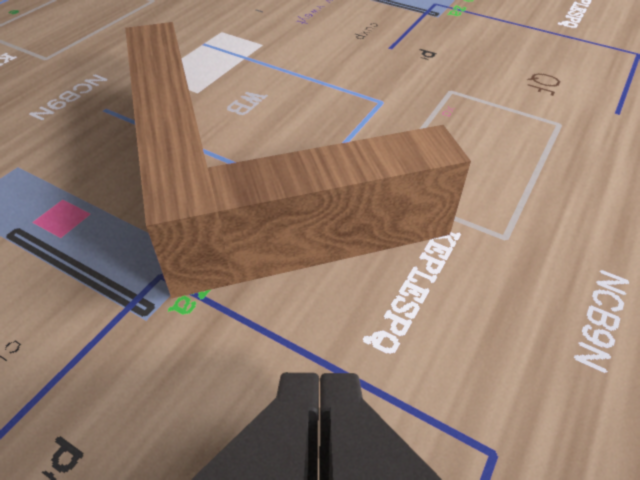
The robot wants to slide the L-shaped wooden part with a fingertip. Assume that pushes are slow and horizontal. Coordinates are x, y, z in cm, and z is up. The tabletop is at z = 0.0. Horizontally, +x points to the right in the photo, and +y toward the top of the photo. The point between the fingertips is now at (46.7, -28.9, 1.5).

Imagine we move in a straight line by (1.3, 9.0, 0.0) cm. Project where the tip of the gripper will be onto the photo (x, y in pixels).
(356, 167)

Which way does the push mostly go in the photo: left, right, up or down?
up

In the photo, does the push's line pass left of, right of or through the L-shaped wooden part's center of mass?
Right of it

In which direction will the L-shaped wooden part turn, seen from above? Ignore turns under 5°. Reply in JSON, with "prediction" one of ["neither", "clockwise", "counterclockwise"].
{"prediction": "counterclockwise"}
